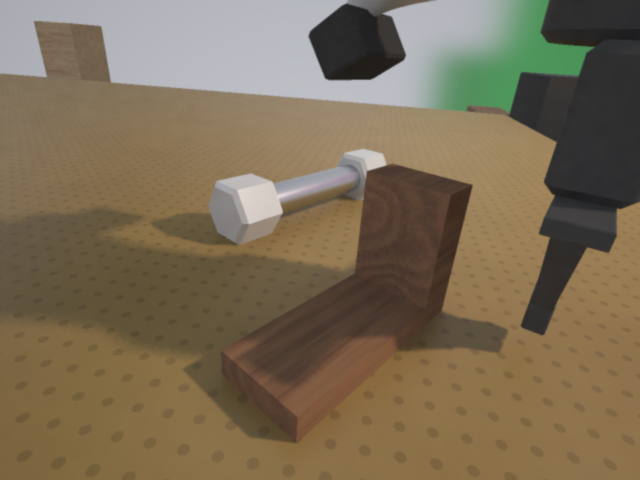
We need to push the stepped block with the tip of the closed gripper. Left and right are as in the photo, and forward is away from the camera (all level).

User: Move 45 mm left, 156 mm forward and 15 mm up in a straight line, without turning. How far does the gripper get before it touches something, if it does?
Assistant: All the way
